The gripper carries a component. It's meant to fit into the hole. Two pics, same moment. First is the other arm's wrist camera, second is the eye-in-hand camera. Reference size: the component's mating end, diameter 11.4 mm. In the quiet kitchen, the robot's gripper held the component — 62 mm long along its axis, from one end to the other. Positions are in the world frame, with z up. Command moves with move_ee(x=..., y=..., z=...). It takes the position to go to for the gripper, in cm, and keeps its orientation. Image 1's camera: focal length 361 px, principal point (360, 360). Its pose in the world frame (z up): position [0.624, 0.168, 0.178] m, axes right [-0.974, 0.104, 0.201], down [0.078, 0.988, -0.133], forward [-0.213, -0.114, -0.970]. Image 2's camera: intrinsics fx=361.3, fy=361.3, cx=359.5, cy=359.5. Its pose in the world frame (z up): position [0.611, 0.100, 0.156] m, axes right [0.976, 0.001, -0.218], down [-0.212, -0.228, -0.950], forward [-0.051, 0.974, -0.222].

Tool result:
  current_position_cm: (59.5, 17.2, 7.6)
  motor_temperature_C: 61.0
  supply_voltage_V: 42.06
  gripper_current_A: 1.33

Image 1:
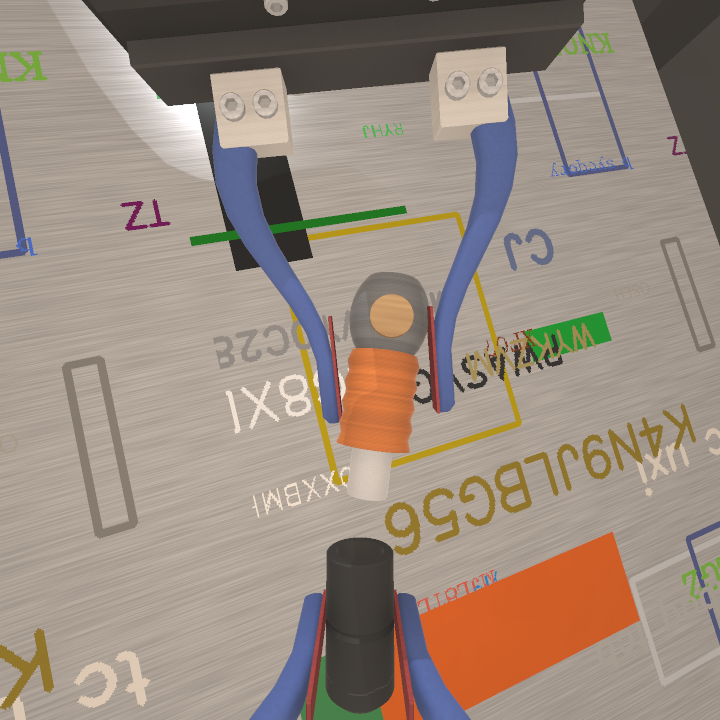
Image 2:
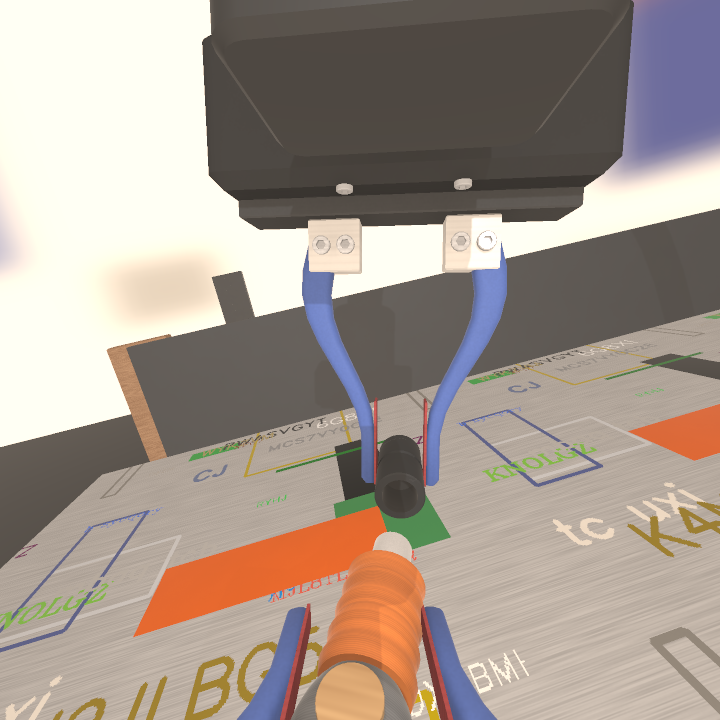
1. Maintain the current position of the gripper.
move_ee(x=59.5, y=17.2, z=7.6)
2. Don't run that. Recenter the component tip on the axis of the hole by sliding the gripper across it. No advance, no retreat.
move_ee(x=59.9, y=17.2, z=8.6)
